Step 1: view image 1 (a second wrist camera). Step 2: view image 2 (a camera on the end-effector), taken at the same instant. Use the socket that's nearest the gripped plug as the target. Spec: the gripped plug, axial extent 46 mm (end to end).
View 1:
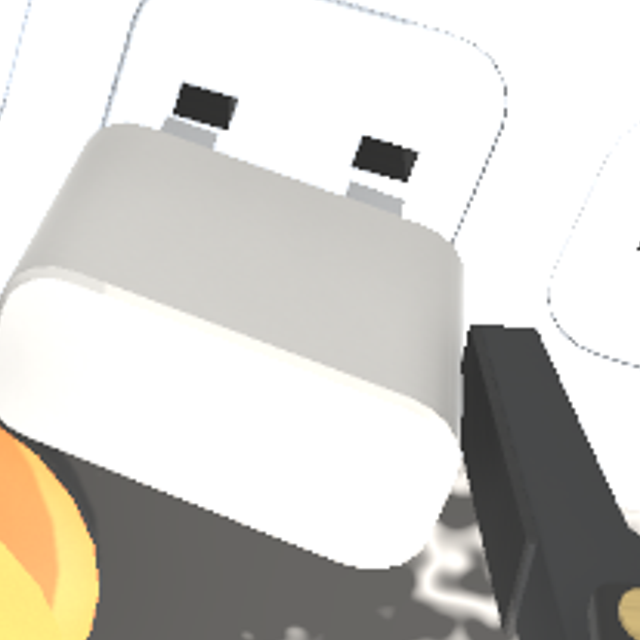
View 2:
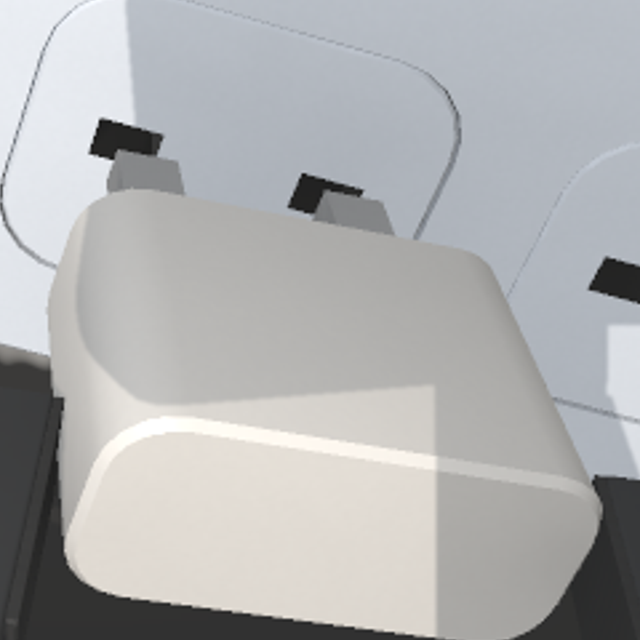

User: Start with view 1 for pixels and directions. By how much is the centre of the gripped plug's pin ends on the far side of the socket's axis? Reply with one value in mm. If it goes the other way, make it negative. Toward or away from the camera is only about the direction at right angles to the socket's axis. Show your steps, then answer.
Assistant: View 1: leading end at (279, 169), socket at (294, 132)
View 2: leading end at (245, 189), socket at (226, 171)
Let g be the gap along the axis, d the offset away from view 1's camera, and s the offset to the right in view 1
s ≈ -1.7 mm
In view 1 it looks 4.2 mm out along the axis: 0.48 g + 0.87 d + 0.01 s = 4.2
In view 2 it looks 1.8 mm out along the axis: 0.54 g - 0.84 d - 0.07 s = 1.8
Solving: g = 5.7 mm, d = 1.7 mm
Answer: 1.7

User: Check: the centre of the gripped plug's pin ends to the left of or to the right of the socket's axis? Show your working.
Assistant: Leading end at (279, 169), socket at (294, 132)
Gap along the axis ≈ 5.7 mm
Pushed straight in, it lands at (280, 144)
Its miss has a component of 14.3 px to the left
Scale that way ≈ 8.54 px/mm
Offset = 14.3 / 8.54 = 1.7 mm
Answer: Left

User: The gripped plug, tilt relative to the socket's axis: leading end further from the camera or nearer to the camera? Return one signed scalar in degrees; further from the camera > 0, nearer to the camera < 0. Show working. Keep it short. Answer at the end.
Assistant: If it were straight, the gripped plug would be seen about 30° from end-on
It's seen about 29° from end-on
Its rear end leans 30 - 29 = 1° nearer to the camera, so its leading end points further from the camera
Answer: 1

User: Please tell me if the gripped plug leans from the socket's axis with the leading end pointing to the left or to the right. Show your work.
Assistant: Leading end at (279, 169)
30 mm back along its center line: (237, 315)
If it were straight, that would be at (275, 329)
The difference has a component of 37.5 px to the left
At about 10.54 px/mm, that's 37.5 / 10.54 = 3.6 mm
Its rear end leans asin(3.6 / 30) = 7° that way, so its leading end points to the right
Answer: Right

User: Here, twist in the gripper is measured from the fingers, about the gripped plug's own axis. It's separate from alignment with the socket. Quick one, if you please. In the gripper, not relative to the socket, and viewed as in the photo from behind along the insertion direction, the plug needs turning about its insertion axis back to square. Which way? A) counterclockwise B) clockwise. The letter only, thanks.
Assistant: A

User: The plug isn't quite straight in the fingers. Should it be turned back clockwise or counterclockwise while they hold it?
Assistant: It should be turned back counterclockwise, 11 degrees.
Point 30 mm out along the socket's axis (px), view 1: (293, 280)
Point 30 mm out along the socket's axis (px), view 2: (236, 355)
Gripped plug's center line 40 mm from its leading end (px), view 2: (323, 481)
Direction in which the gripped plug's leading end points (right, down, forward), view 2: [-0.09, -0.50, 0.86]
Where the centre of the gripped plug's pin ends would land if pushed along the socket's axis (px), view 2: (243, 158)
